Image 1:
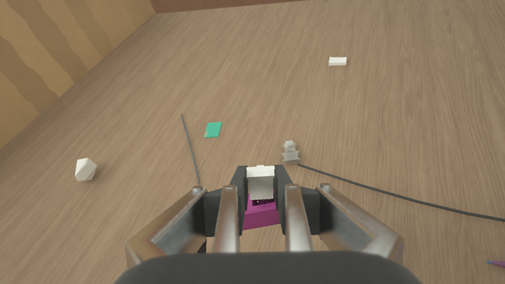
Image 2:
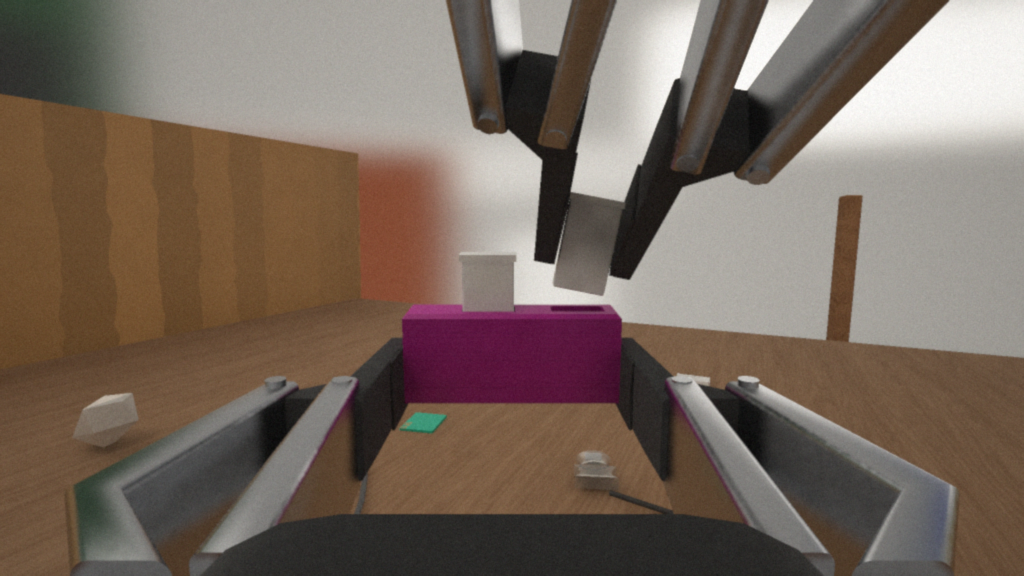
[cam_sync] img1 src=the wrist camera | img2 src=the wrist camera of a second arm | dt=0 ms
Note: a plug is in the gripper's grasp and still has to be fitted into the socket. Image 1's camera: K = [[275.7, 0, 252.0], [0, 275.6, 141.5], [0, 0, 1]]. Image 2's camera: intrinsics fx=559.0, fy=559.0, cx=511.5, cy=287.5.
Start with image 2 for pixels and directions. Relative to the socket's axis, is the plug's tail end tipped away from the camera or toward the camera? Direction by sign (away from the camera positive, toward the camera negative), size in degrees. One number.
2
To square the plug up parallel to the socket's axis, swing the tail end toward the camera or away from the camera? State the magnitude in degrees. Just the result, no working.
Toward, 2°
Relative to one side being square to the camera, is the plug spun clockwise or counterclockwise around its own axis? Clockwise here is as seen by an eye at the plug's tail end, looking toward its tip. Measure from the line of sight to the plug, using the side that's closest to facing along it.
Counterclockwise
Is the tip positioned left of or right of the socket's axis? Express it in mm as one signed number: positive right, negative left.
0.0
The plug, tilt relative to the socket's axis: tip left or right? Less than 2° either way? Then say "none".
Left
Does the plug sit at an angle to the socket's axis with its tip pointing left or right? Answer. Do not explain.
Left
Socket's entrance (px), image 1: (263, 199)
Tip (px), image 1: (261, 195)
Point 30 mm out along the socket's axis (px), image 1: (253, 177)
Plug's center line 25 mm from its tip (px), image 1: (260, 174)
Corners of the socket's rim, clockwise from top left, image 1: (251, 197), (273, 192), (275, 202), (252, 206)
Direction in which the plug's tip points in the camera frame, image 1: [0.04, 0.65, 0.76]
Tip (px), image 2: (577, 289)
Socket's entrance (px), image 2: (577, 308)
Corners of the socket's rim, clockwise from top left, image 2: (549, 306), (601, 306), (605, 311), (551, 311)
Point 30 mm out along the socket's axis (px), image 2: (579, 210)
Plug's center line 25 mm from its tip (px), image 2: (594, 208)
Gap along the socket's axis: 6.0 mm
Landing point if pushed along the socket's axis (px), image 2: (577, 308)
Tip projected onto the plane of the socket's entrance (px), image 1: (263, 199)
